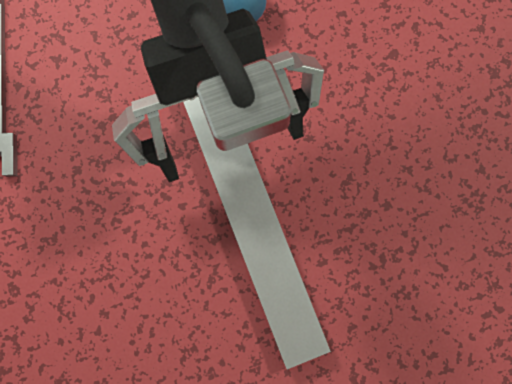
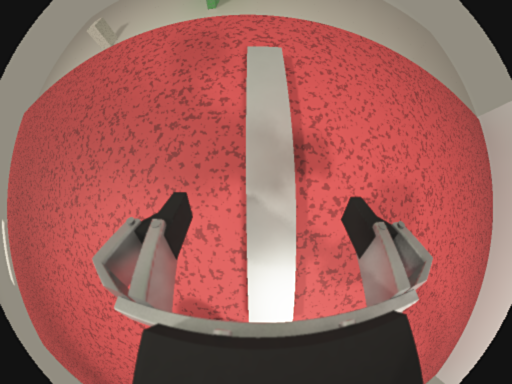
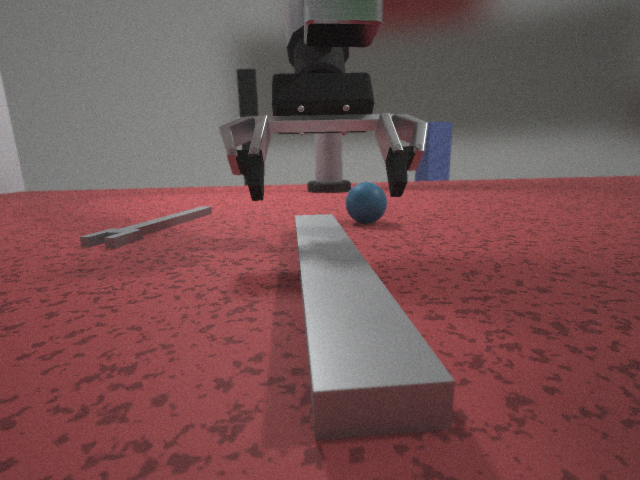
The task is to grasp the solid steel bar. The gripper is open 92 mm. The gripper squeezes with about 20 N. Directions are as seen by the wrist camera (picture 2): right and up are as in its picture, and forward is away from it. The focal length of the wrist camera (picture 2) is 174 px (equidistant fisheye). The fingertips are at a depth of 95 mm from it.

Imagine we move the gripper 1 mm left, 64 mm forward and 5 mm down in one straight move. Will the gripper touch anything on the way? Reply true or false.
true

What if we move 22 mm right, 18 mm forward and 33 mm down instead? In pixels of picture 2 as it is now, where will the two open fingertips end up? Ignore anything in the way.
[232, 252] and [355, 248]

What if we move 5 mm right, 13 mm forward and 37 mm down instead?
[206, 258] and [338, 257]

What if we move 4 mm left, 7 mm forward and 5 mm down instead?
[188, 213] and [334, 216]

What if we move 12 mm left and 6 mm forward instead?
[176, 204] and [324, 208]

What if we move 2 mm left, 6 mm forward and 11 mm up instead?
[191, 186] and [338, 190]

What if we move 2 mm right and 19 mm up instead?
[193, 172] and [348, 177]

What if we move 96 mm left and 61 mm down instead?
[100, 272] and [193, 298]

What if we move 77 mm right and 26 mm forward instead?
[310, 202] and [398, 203]
